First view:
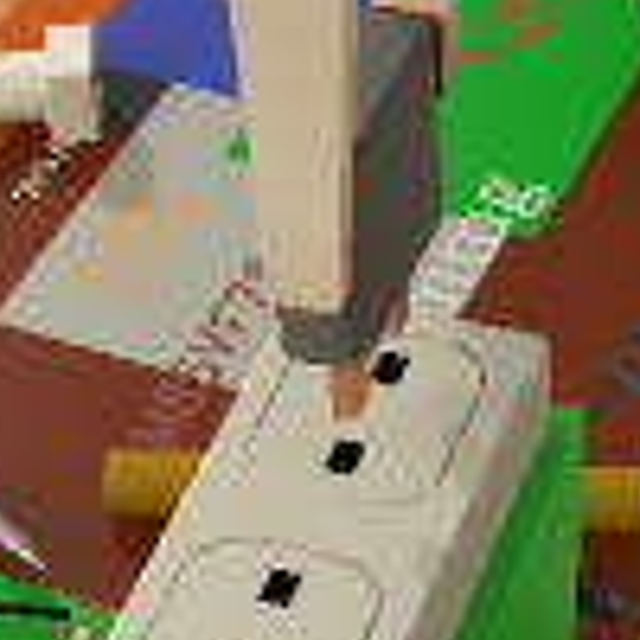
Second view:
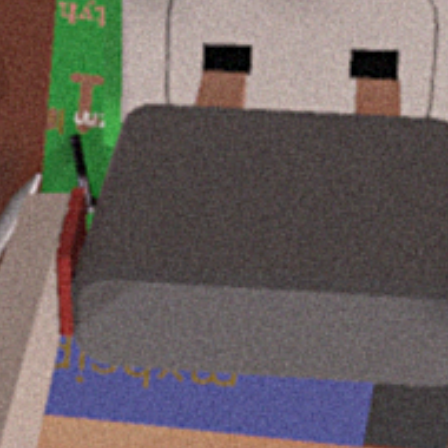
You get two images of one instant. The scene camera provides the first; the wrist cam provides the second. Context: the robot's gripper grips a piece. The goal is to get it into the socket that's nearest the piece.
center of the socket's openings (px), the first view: (367, 412)
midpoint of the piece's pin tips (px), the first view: (373, 367)
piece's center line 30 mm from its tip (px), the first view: (356, 205)
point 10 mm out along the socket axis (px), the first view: (366, 365)
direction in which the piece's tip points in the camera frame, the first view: [0.11, 0.71, 0.70]
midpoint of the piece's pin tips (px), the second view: (301, 86)
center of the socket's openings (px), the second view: (300, 62)
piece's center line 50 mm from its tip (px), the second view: (270, 330)
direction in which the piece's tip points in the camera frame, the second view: [0.08, -0.42, 0.90]
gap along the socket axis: 10 mm
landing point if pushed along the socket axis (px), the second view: (300, 55)
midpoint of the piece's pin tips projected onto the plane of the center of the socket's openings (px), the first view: (374, 413)
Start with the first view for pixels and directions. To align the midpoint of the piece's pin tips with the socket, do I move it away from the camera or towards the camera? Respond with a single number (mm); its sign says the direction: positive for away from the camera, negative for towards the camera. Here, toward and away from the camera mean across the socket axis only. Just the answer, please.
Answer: 0
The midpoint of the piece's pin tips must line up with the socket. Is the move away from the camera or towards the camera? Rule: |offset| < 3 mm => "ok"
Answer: ok
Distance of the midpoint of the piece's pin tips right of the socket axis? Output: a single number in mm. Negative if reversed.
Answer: +1
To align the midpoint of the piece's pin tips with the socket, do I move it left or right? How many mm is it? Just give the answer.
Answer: left, 1 mm
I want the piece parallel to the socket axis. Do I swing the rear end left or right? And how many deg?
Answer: right, 4°
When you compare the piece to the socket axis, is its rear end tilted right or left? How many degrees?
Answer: left, 4°
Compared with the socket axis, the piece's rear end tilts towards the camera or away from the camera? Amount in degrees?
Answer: away, 6°
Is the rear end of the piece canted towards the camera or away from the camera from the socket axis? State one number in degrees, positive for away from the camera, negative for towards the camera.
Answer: +6
